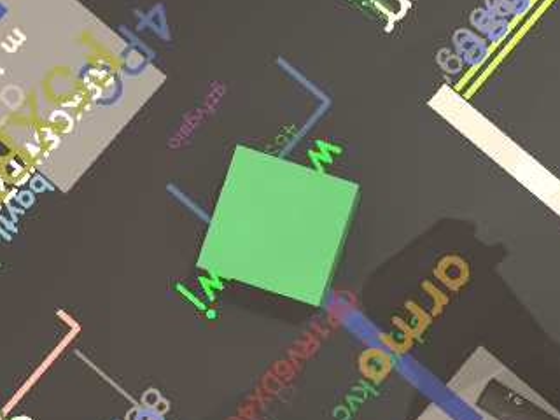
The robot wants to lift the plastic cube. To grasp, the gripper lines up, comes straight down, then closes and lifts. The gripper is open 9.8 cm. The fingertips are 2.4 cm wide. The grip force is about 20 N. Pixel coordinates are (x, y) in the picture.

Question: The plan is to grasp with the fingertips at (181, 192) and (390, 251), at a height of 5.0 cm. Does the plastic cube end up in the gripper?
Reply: Yes.
